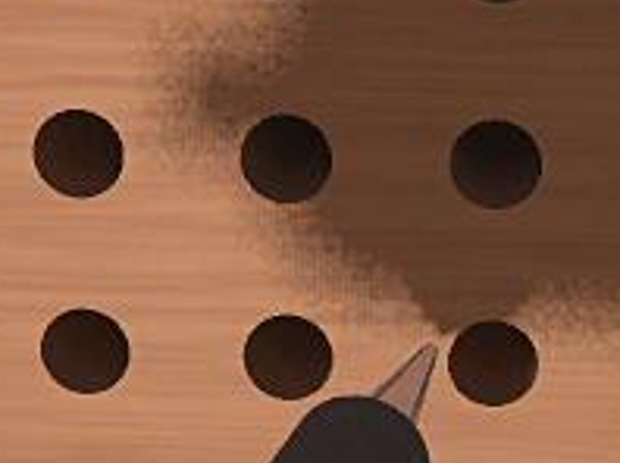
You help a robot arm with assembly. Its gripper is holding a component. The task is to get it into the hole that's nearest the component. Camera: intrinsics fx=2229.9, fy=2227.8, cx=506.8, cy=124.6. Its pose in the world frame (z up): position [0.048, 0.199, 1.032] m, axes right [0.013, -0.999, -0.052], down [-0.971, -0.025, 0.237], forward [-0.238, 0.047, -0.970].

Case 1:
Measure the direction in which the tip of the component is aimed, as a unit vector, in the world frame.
[0.00, -0.12, -0.99]
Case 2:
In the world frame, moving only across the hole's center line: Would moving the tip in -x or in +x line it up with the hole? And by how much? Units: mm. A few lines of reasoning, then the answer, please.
Move right ≈ 7.2 mm, along [-0.19, -0.98, 0.00]
Move away from the camera ≈ 1.8 mm, along [-0.98, 0.19, 0.00]
x: 7.2 × -0.19 + 1.8 × -0.98 = -3.1 mm
Answer: -x, 3.1 mm
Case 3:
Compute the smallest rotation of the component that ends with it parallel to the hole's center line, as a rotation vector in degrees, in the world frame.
[7, 0, 0]
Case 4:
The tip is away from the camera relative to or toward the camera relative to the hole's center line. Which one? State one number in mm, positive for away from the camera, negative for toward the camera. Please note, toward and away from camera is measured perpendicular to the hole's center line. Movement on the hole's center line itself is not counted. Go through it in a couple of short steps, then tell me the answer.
Tip at [430, 350], hole at [493, 363]
Gap along the axis ≈ 4.8 mm
Pushed straight in, it lands at [434, 336]
Its miss has a component of 14.9 px toward the camera
Scale that way ≈ 8.29 px/mm
Offset = 14.9 / 8.29 = 1.8 mm
Answer: -1.8
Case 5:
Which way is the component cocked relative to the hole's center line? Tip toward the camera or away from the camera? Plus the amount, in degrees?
Toward, 1 degree
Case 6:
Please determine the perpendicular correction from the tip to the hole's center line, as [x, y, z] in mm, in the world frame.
[-3.1, -6.7, 0.0]
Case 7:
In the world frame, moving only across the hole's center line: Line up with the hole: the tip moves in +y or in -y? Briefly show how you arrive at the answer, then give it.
Move right ≈ 7.2 mm, along [-0.19, -0.98, 0.00]
Move away from the camera ≈ 1.8 mm, along [-0.98, 0.19, 0.00]
y: 7.2 × -0.98 + 1.8 × 0.19 = -6.7 mm
Answer: -y
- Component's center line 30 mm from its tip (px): [367, 450]
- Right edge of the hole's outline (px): [537, 373]
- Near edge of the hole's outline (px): [502, 321]
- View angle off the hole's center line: 20 degrees
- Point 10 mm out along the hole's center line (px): [487, 394]
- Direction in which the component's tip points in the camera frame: [0.18, -0.23, 0.96]
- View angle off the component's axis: 23 degrees
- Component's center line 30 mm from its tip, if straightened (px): [404, 452]
